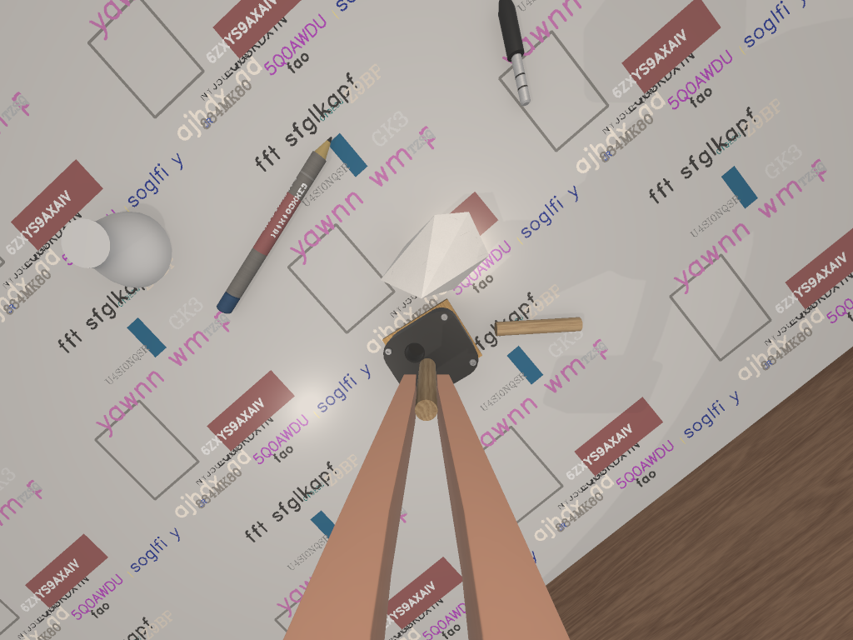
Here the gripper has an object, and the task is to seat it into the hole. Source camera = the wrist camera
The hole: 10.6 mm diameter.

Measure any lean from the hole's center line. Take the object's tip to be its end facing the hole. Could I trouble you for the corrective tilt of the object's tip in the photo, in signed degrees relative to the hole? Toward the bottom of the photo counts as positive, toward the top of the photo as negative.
+3.4°
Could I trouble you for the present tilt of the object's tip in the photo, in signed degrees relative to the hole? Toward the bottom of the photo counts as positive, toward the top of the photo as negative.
-3.4°
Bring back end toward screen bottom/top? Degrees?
Toward screen top, 3.4°
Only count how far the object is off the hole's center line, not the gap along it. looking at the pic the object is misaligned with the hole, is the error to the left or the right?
to the right
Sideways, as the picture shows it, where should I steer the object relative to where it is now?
Further left
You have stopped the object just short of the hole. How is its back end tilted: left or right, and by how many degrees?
Right, 2.3°
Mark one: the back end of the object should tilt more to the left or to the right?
left
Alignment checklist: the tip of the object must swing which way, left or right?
right
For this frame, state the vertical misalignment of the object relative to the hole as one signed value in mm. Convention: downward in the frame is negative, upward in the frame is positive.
-8 mm
